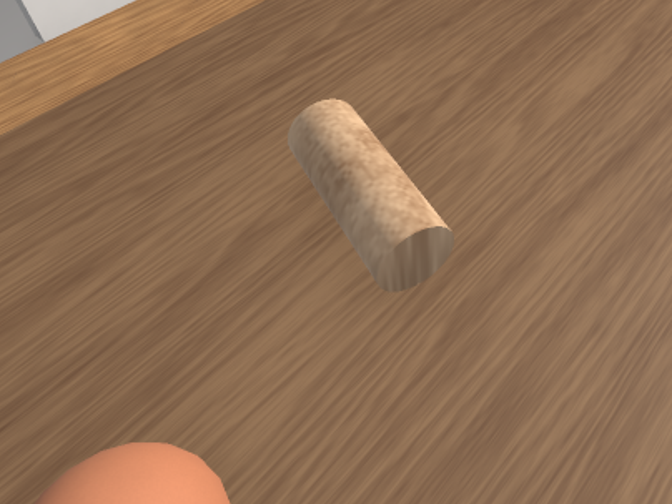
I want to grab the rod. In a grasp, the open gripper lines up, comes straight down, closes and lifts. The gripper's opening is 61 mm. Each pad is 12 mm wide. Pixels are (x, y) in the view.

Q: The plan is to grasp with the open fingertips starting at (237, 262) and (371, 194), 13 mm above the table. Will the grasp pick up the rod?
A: No.
